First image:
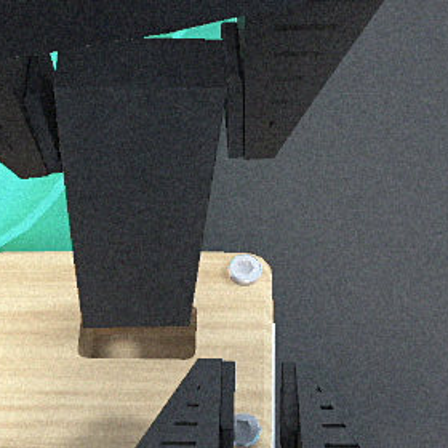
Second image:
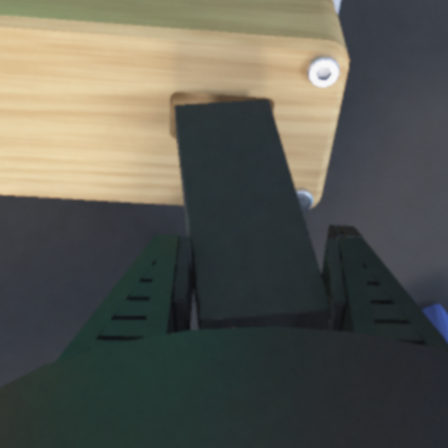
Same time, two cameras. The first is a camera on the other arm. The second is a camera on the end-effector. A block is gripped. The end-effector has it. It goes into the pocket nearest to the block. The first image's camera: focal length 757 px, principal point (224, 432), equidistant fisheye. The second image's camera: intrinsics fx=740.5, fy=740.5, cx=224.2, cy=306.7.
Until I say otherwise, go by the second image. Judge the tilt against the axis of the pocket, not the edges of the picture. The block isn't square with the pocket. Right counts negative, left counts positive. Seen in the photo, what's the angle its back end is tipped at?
-6.0°
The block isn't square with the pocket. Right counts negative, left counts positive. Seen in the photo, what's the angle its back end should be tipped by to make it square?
6.0°
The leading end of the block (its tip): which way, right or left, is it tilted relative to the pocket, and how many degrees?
Left, 6.0°
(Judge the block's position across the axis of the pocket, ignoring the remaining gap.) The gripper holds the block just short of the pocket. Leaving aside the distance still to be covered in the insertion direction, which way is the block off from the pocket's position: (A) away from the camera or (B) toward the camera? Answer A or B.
B
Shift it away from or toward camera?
Away
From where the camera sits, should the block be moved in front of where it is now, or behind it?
behind
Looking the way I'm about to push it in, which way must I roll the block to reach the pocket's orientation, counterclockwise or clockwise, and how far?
Clockwise, 4.8°.
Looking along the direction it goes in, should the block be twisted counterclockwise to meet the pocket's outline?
No.
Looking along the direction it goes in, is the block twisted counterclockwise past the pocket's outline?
Yes.
